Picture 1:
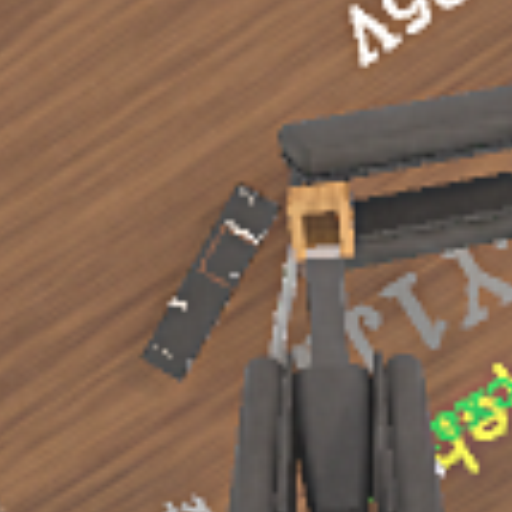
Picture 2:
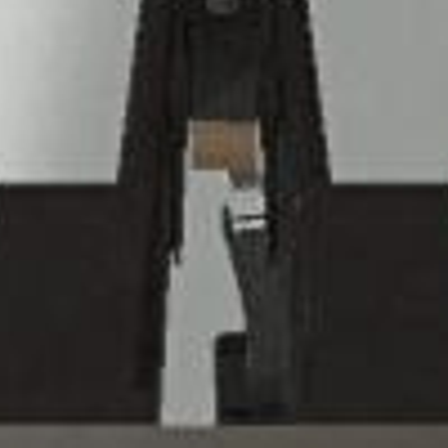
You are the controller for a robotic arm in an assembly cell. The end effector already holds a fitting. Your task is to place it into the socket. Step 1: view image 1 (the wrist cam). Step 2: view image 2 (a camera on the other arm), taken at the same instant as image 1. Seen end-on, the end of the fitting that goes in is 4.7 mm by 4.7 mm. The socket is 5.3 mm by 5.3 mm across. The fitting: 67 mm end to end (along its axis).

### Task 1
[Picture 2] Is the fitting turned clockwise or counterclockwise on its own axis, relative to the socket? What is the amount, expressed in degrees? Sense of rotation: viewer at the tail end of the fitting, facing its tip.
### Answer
Unclear from this view: probably between 26° clockwise and 9° counterclockwise. I'd look again from closer, or from another side.
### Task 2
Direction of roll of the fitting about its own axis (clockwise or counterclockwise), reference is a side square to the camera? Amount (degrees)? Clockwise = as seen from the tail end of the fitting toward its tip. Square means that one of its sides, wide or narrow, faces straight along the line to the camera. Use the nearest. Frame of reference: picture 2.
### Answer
Unclear from this view: somewhere between 15° clockwise and 28° counterclockwise. A closer look or another angle would help.
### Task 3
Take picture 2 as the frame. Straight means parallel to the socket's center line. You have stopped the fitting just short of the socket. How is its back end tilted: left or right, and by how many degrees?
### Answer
Right, 6°
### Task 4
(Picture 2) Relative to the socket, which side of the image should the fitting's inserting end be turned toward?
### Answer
Right
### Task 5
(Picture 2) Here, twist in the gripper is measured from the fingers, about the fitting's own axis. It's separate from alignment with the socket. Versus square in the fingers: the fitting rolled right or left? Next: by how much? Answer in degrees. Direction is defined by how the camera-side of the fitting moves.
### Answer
Can't tell exactly from this view: probably between 13° left and 22° right. A closer look or another angle would help.
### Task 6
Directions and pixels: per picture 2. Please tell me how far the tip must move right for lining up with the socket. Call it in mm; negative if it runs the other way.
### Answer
-2.5
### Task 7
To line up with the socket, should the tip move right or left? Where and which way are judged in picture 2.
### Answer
left
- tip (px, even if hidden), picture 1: (323, 259)
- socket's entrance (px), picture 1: (321, 230)
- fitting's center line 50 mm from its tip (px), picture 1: (335, 449)
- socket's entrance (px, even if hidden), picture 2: (224, 146)
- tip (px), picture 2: (243, 176)
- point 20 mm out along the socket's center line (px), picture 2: (224, 249)
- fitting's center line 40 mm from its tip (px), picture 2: (271, 365)
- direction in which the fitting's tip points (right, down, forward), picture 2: [-0.12, -0.77, -0.63]
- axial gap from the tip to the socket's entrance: 5.5 mm
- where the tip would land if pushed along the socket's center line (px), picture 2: (243, 147)
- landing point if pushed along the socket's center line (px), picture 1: (323, 246)
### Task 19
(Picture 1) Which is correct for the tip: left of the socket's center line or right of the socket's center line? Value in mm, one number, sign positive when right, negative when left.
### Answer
0.4
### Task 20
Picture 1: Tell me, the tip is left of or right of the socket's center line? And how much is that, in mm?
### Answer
right, 0.4 mm
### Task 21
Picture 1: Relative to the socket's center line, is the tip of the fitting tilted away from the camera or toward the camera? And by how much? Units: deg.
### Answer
toward, 6°
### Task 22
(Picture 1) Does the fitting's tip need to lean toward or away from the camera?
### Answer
It needs to lean away from the camera.
